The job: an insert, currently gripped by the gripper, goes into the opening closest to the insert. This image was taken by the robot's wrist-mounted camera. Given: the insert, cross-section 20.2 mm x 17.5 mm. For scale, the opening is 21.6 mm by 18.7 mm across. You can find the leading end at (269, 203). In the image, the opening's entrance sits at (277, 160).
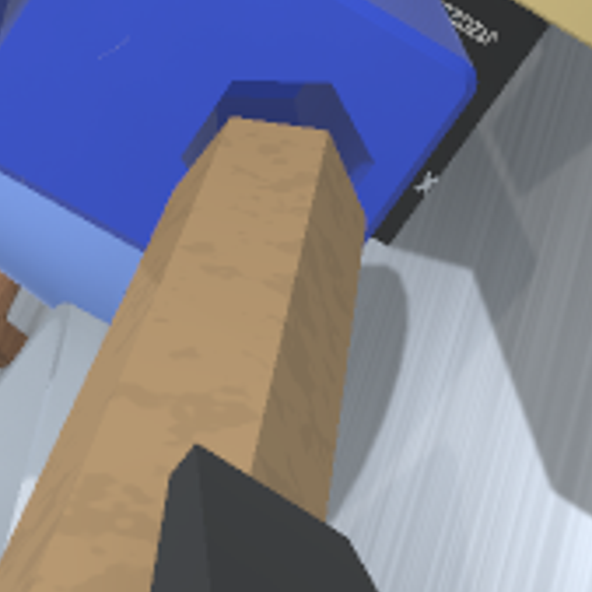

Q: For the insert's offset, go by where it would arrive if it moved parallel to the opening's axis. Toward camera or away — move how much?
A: 1.2 mm away from the camera.

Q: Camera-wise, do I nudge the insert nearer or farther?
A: farther

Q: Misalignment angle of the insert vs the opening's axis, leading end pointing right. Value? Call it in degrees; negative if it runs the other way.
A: 8

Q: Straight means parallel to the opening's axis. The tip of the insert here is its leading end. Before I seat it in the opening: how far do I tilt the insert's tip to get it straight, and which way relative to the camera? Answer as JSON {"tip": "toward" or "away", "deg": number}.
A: {"tip": "toward", "deg": 7}

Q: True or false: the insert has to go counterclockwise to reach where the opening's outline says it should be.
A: True.

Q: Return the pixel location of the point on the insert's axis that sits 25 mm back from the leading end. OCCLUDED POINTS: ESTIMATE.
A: (241, 296)

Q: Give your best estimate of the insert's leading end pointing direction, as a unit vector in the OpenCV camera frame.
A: [0.16, -0.22, 0.96]

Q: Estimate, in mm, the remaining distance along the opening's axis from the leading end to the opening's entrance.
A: 13.6 mm

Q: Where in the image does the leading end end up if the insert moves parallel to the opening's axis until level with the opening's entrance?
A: (262, 151)

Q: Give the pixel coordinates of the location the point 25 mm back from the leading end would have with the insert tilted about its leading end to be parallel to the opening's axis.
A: (285, 321)
